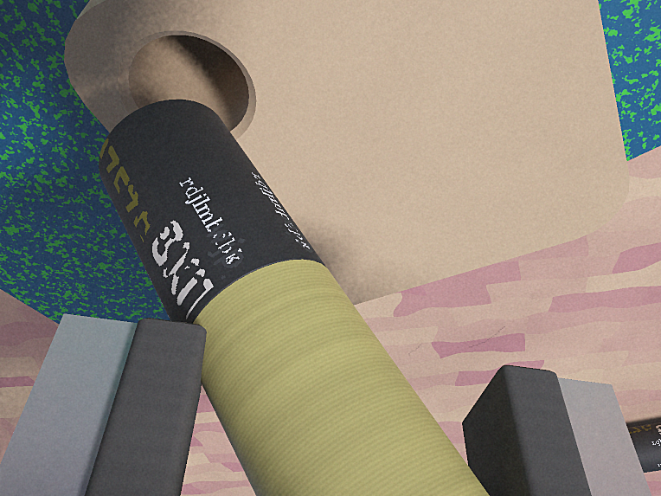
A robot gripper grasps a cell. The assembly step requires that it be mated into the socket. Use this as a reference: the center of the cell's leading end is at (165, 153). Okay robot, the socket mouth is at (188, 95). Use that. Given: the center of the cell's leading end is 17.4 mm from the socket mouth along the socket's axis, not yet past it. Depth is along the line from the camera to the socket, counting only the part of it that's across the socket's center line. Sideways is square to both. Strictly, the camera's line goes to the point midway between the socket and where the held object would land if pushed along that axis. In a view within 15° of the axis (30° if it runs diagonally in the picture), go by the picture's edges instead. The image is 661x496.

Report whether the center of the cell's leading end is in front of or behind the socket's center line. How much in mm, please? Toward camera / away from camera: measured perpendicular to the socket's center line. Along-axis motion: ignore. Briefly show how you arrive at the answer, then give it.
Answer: Tip at (165, 153), socket at (188, 95)
Gap along the axis ≈ 17.4 mm
Pushed straight in, it lands at (188, 88)
Its miss has a component of 6.0 px toward the viewer
Scale that way ≈ 5.23 px/mm
Offset = 6.0 / 5.23 = 1.1 mm
So: In front, 1.1 mm
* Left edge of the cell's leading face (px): (99, 150)
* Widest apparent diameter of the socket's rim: 126 px
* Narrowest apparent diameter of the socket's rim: 100 px
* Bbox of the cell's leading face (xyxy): [97, 98, 226, 203]
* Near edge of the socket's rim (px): (205, 45)
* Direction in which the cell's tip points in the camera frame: [-0.52, -0.67, 0.53]
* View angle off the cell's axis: 43°
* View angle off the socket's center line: 34°
